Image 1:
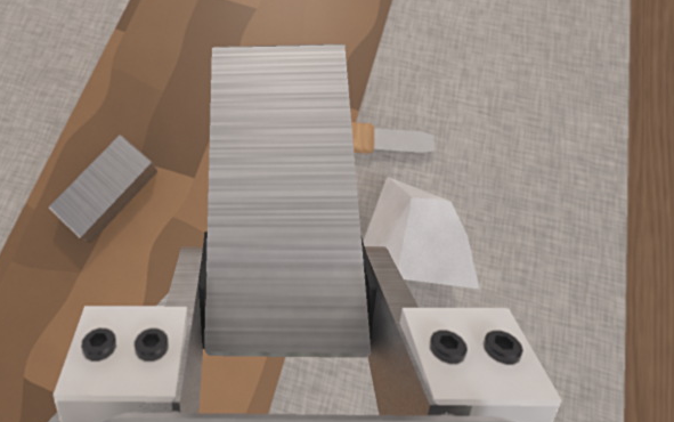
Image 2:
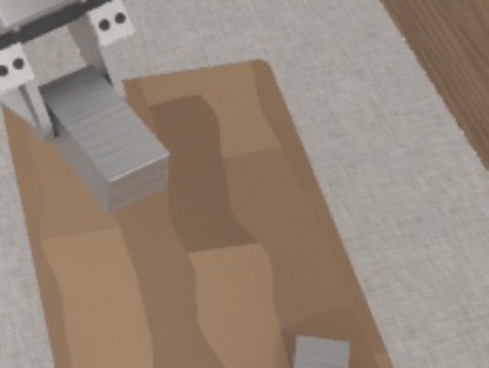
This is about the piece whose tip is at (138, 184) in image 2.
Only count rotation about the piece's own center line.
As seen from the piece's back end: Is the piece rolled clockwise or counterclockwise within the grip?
Counterclockwise

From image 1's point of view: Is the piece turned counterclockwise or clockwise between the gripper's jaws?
Counterclockwise

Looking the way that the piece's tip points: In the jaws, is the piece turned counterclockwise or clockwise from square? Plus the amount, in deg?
Counterclockwise, 2°
